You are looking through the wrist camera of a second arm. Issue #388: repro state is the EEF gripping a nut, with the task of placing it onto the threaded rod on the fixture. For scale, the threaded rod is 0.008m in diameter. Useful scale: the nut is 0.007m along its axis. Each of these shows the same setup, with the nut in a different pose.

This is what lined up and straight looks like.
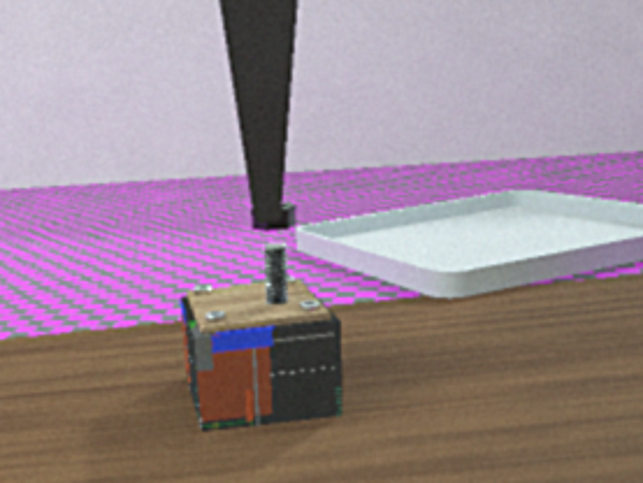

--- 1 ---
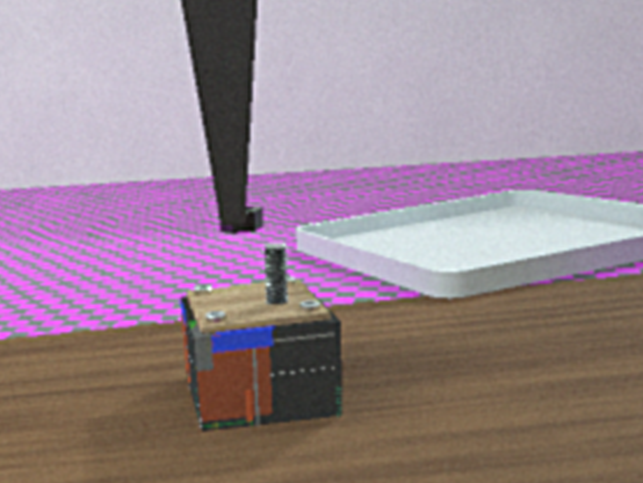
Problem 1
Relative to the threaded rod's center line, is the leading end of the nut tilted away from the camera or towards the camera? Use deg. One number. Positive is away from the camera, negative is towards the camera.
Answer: 0

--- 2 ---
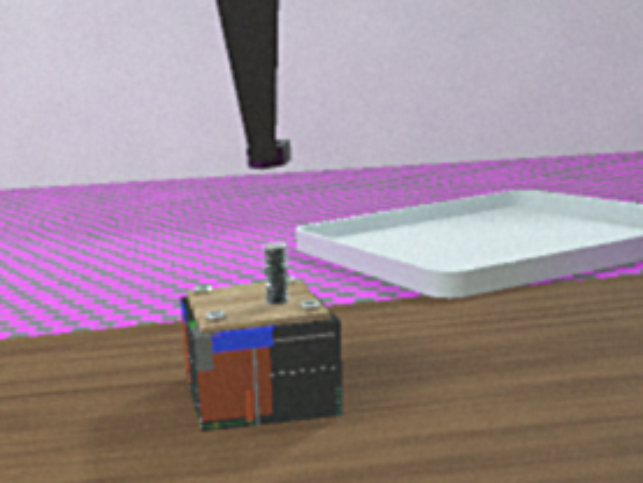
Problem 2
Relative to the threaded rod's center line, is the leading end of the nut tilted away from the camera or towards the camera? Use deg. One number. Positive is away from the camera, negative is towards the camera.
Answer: +6

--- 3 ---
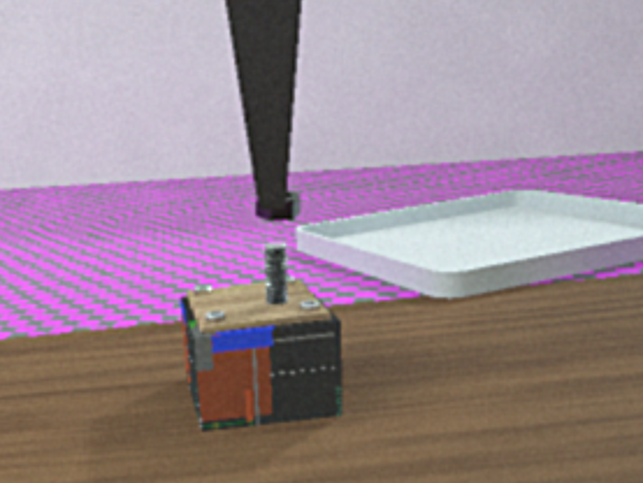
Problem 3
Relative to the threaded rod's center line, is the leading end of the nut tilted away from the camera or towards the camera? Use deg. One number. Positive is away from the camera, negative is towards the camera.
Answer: +6

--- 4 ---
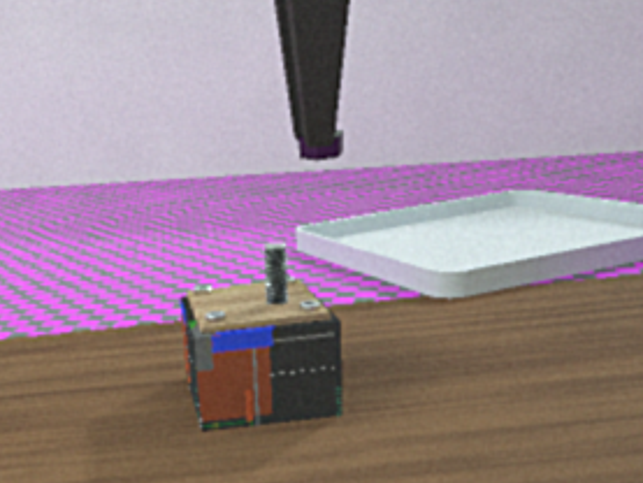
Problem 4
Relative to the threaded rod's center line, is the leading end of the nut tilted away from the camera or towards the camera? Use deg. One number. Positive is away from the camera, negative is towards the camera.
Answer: +7

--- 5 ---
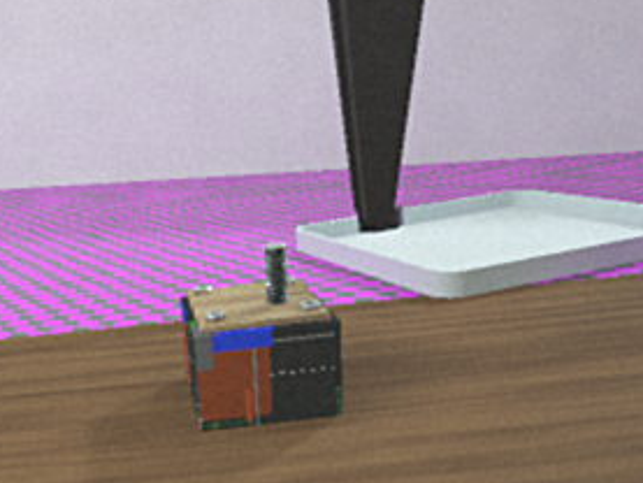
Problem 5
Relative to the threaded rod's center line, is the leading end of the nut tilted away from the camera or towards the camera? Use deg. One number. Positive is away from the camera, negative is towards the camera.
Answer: -2

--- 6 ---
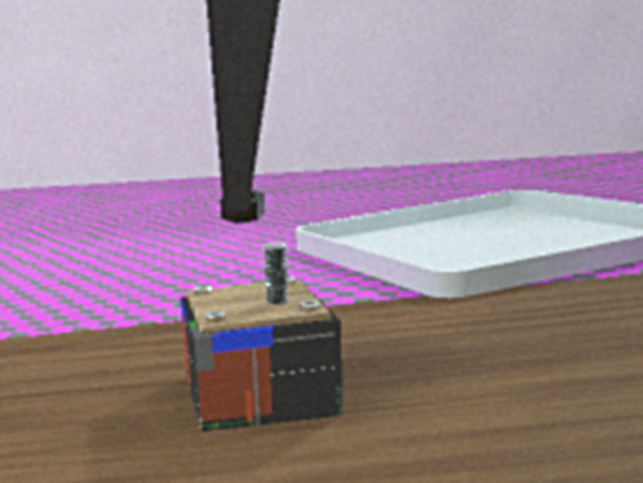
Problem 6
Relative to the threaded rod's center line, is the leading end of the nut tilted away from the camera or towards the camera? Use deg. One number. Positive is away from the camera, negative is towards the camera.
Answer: +12

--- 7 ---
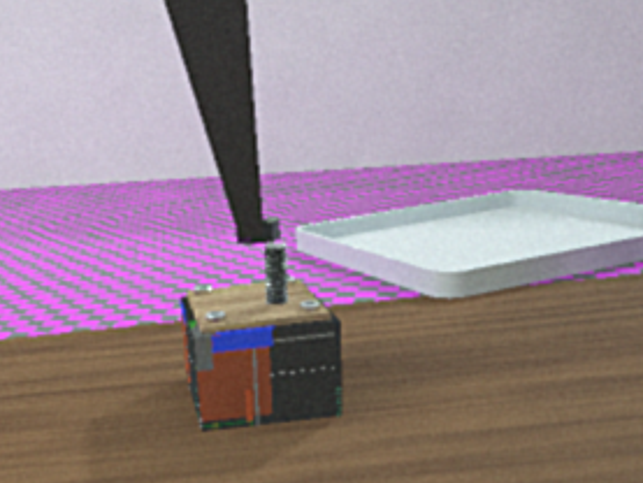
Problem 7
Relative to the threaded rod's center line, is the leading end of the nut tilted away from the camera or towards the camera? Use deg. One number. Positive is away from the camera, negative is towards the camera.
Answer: -4
